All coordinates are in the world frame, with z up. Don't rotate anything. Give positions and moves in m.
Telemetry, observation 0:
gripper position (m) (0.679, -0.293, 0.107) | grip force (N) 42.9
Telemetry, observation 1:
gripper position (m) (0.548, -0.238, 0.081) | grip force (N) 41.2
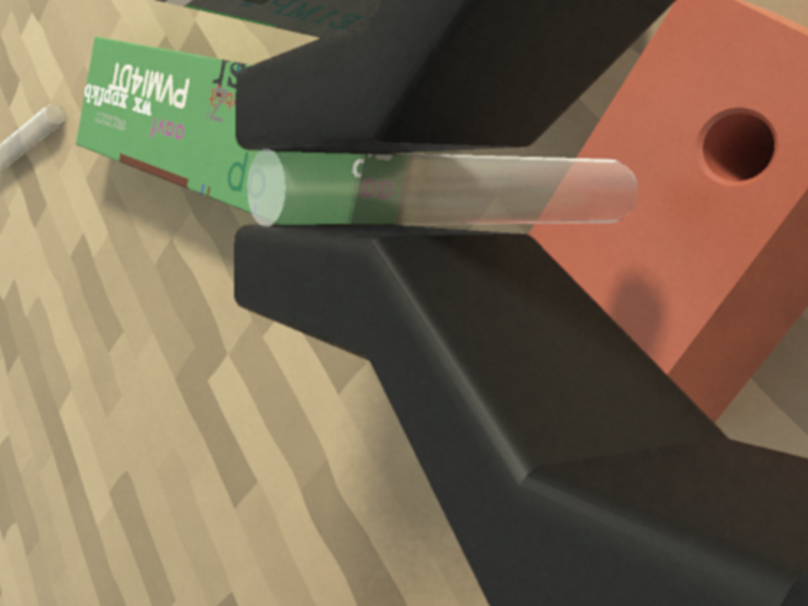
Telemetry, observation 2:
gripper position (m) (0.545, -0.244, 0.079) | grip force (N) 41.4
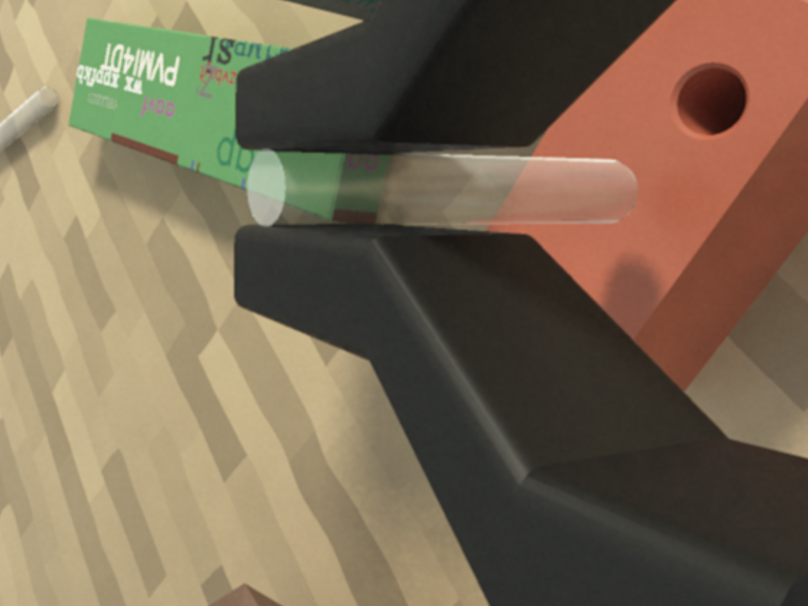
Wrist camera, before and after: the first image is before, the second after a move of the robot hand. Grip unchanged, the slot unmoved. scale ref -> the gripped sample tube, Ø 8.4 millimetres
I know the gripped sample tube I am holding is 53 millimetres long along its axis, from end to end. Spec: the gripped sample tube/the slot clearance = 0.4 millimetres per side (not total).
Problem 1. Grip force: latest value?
41.4 N
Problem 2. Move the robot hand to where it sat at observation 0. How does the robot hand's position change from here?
(0.134, -0.049, 0.028)
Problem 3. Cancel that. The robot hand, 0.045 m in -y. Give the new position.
(0.545, -0.289, 0.079)
